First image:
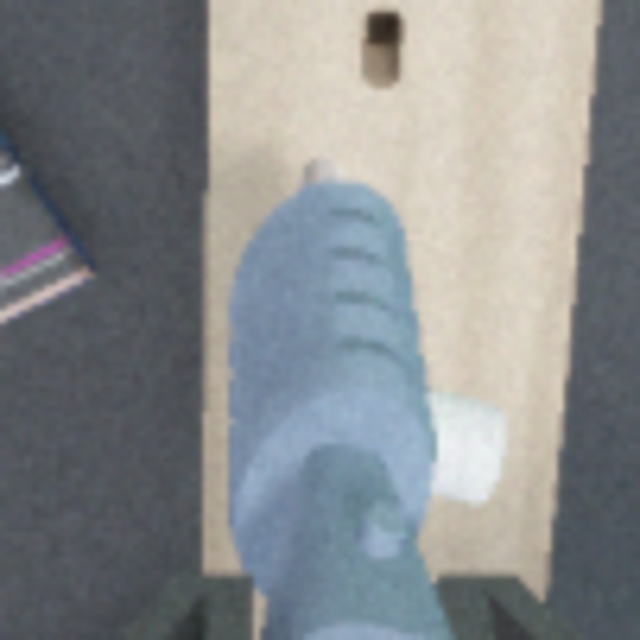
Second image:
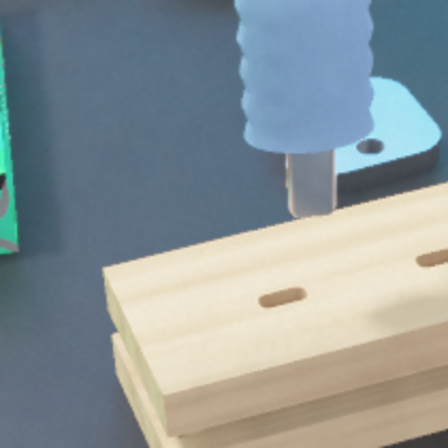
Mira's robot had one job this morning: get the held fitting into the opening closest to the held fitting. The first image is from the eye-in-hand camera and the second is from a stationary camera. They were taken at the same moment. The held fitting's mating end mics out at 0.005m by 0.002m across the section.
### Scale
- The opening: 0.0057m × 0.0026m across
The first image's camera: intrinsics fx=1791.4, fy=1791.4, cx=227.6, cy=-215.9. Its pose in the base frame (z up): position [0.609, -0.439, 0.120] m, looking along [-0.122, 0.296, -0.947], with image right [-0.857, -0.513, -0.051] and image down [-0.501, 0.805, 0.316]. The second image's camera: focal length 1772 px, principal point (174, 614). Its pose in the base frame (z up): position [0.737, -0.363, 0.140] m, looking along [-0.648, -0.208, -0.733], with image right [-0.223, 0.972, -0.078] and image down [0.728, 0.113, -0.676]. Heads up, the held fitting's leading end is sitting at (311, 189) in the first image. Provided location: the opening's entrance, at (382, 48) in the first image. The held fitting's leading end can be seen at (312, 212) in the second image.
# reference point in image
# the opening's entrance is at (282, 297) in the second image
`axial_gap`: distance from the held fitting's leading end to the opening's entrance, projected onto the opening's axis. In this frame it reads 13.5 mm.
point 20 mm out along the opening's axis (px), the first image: (394, 219)
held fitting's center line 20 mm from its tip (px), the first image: (327, 417)
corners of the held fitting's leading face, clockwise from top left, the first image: (308, 155), (336, 162), (314, 223), (287, 216)
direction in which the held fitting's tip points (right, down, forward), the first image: [0.01, -0.32, 0.95]
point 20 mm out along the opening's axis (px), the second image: (276, 143)
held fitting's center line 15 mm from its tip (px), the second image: (307, 83)
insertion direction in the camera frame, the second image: [0.08, 0.68, 0.73]
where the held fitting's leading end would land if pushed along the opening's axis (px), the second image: (315, 314)
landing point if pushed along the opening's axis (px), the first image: (313, 78)
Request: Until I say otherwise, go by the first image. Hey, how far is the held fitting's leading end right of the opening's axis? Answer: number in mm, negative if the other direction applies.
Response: -4.5
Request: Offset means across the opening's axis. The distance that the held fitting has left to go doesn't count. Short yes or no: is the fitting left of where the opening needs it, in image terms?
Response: Yes
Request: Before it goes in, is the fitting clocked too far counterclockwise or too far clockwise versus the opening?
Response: clockwise
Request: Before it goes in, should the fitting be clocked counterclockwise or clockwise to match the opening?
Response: counterclockwise
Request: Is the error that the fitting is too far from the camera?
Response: Yes
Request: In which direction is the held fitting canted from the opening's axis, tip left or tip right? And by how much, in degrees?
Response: left, 2°
